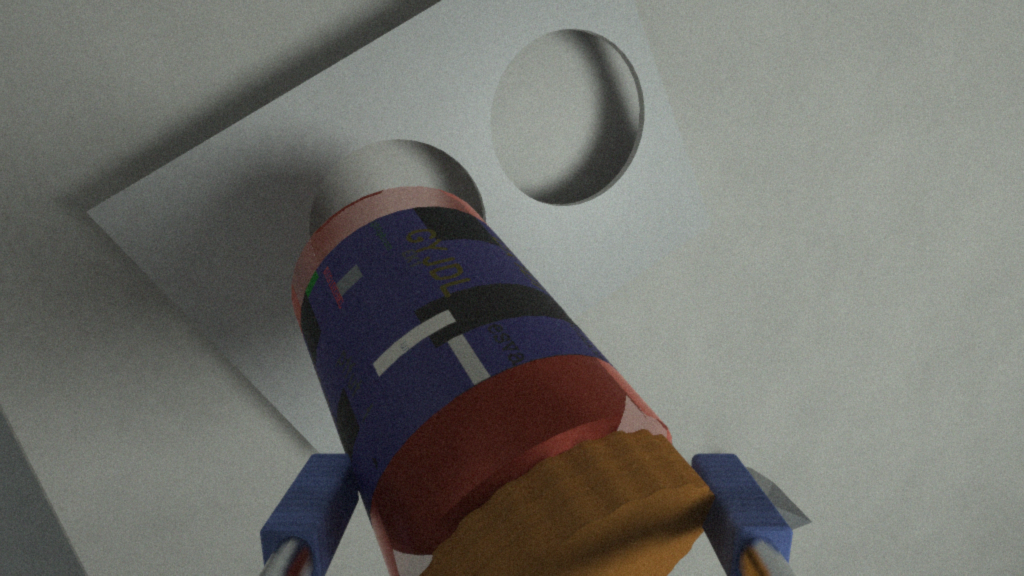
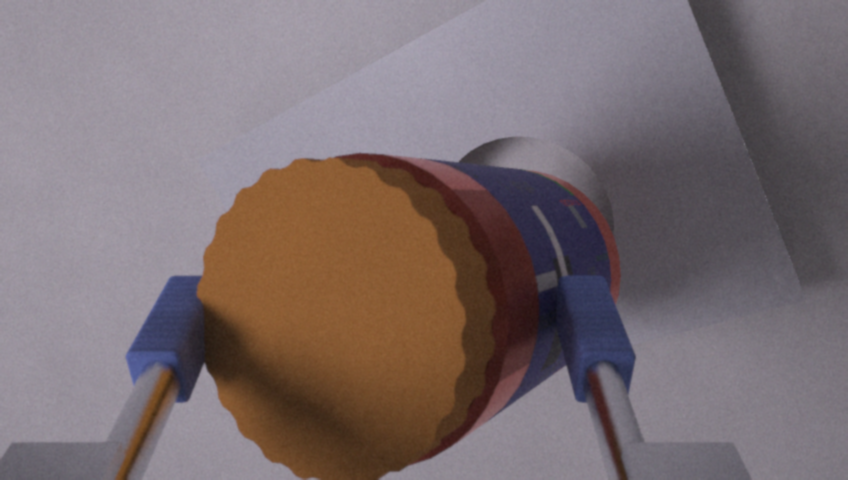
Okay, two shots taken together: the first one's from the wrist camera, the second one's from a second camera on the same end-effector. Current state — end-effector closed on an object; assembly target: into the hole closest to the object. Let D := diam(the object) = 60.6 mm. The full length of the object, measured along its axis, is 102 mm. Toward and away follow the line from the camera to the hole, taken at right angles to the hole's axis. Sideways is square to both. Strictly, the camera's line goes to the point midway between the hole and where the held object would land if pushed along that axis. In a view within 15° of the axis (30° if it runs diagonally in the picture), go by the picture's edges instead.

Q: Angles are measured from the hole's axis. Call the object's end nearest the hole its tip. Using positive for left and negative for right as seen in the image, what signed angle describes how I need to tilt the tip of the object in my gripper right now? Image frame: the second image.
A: 16°
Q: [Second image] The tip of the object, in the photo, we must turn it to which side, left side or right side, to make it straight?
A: left
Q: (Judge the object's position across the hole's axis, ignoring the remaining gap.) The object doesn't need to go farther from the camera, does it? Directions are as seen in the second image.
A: Yes, it does.
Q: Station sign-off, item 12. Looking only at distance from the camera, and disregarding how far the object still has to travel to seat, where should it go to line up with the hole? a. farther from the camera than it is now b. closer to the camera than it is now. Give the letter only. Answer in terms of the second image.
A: a
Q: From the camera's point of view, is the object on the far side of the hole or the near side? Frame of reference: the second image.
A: The near side
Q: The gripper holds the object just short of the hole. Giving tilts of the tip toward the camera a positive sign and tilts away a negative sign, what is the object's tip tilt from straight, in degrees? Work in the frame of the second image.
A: -13°
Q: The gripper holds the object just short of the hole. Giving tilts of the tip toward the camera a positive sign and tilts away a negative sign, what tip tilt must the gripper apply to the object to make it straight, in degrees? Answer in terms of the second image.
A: +13°
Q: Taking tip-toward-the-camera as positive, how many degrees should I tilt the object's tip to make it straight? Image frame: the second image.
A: 13 degrees
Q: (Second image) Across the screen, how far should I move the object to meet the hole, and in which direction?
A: 7.2 mm to the left
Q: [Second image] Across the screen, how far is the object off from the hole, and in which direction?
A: 7.2 mm to the right
